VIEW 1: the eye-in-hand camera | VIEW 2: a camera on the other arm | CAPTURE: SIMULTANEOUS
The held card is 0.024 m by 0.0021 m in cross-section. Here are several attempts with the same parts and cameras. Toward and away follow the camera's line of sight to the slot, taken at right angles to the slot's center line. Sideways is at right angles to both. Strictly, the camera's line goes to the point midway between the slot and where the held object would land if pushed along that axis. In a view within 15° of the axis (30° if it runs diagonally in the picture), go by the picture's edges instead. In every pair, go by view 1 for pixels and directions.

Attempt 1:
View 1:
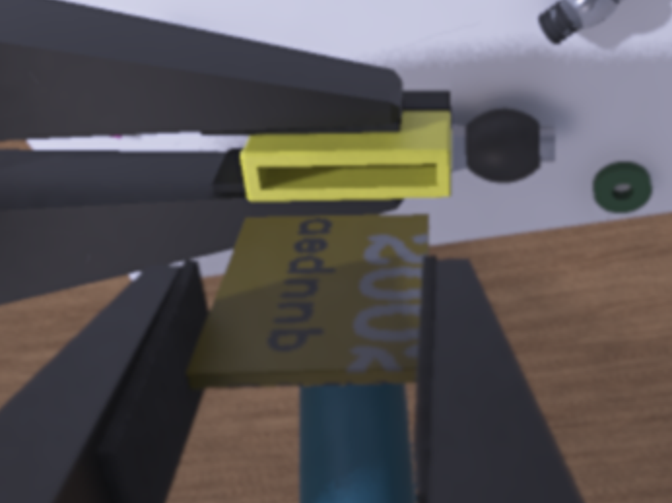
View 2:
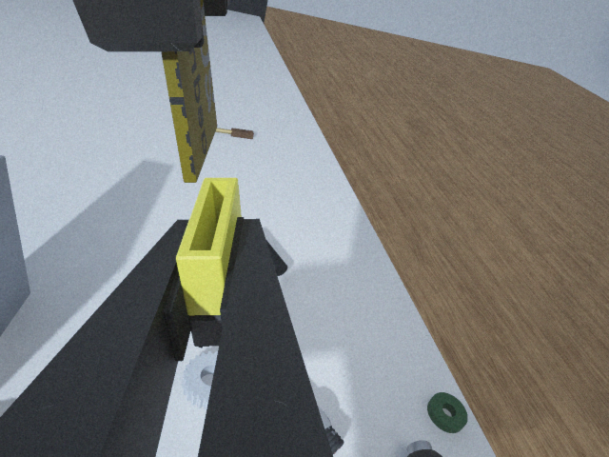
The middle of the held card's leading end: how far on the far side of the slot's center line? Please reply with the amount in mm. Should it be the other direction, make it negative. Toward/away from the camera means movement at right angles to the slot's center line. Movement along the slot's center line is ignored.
0.0
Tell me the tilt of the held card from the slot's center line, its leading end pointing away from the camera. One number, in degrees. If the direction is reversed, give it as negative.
0
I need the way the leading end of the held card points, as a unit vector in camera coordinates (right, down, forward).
[-0.05, -0.55, 0.83]

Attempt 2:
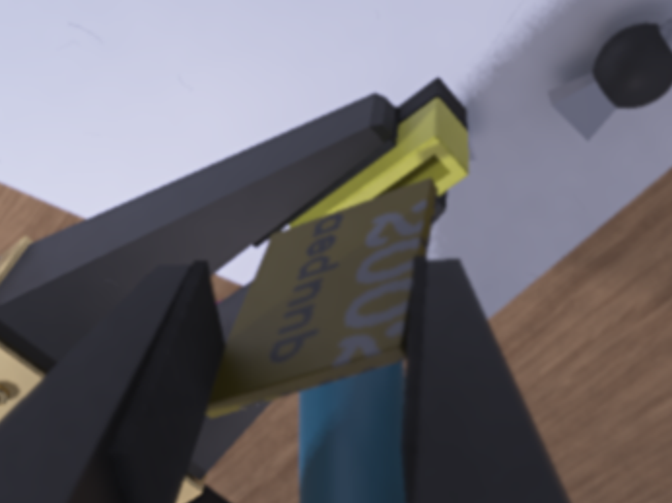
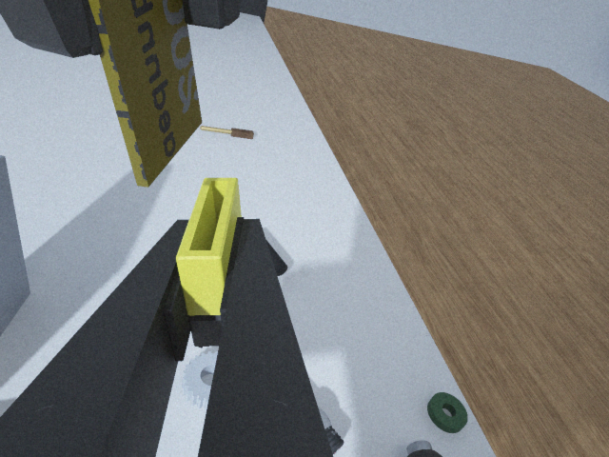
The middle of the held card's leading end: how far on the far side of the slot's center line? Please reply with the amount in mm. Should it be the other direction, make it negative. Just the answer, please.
-6.2
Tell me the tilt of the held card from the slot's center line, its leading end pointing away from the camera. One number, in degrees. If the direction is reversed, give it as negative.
-5
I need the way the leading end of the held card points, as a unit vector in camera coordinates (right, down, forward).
[0.04, -0.61, 0.79]

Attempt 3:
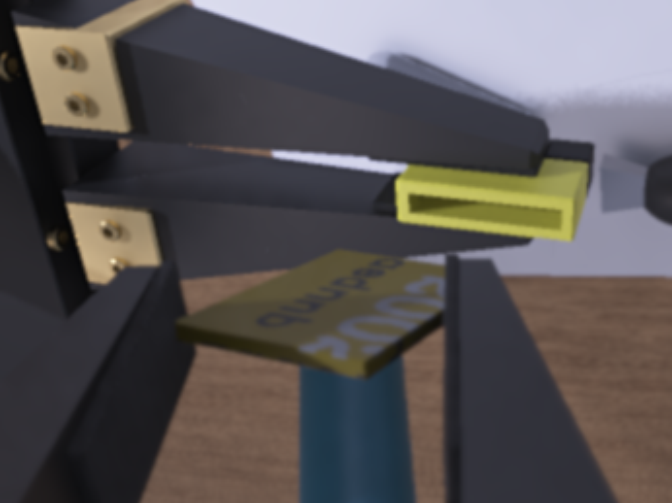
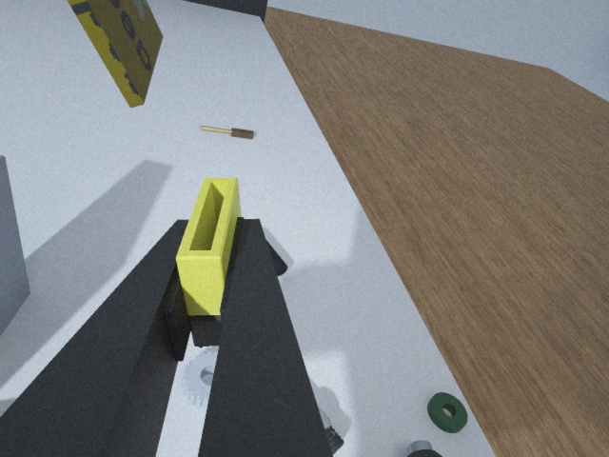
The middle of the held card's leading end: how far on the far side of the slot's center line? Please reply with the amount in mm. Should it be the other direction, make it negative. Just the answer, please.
-4.4
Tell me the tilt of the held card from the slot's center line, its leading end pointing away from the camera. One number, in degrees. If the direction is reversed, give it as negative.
8
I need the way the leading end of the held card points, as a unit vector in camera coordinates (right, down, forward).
[0.40, -0.27, 0.88]

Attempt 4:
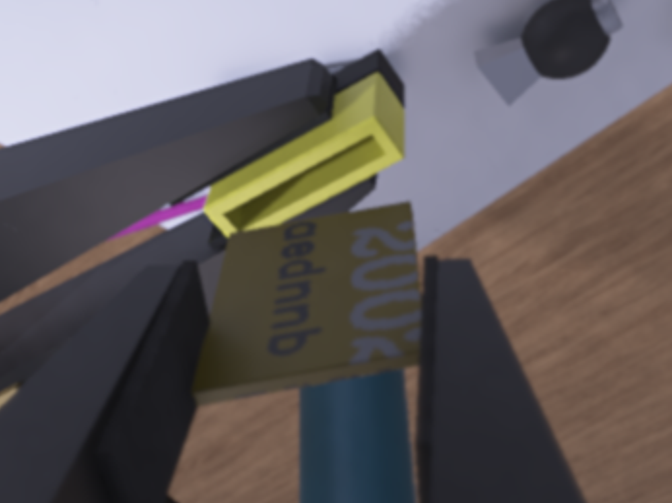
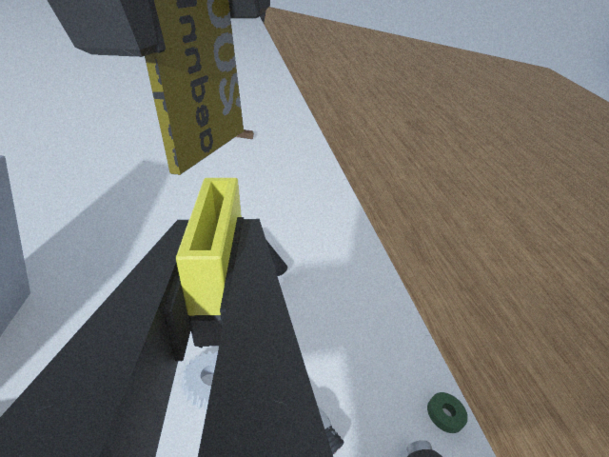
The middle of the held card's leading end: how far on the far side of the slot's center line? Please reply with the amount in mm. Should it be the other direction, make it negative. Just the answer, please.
-1.9
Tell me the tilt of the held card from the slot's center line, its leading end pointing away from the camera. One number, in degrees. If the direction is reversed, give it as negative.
5
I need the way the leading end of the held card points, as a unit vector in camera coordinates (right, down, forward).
[-0.13, -0.55, 0.83]

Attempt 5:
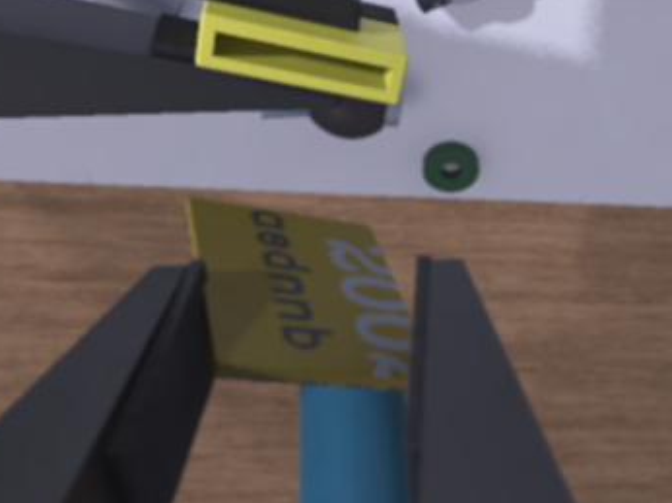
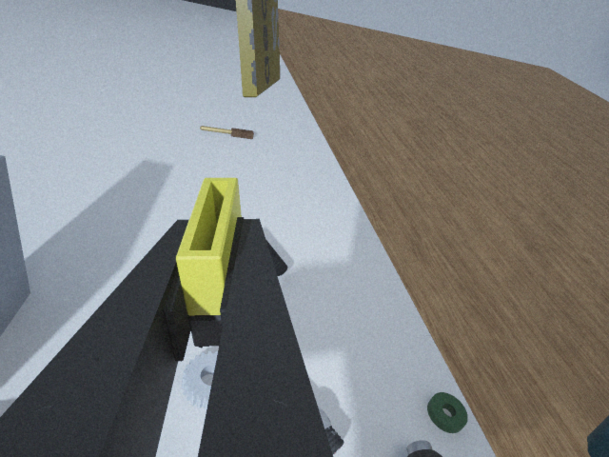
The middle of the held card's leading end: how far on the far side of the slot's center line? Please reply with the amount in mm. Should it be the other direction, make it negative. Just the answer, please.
11.6
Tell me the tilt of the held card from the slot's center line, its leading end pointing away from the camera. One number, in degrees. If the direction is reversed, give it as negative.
-1
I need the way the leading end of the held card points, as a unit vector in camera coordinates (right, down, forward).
[-0.35, -0.57, 0.74]

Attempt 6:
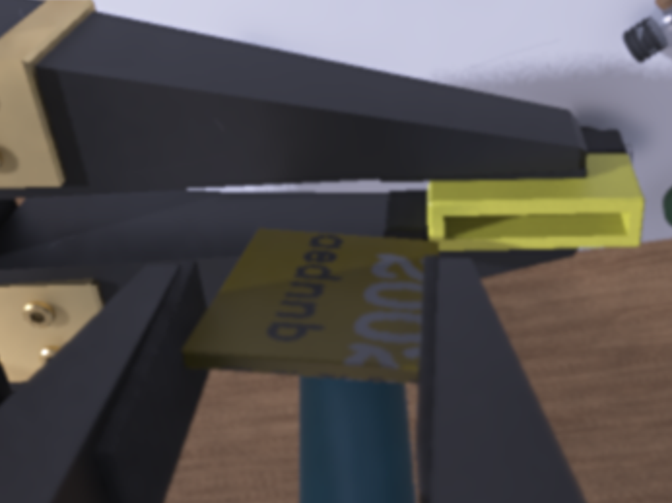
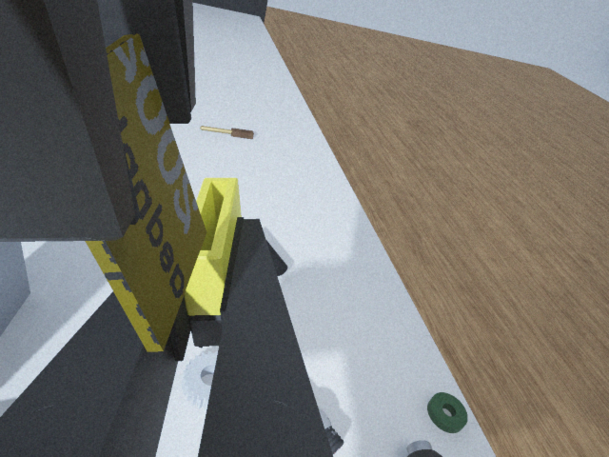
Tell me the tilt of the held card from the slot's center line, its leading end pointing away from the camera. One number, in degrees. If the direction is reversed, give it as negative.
8
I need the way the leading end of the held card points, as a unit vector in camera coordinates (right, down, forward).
[0.00, -0.43, 0.90]
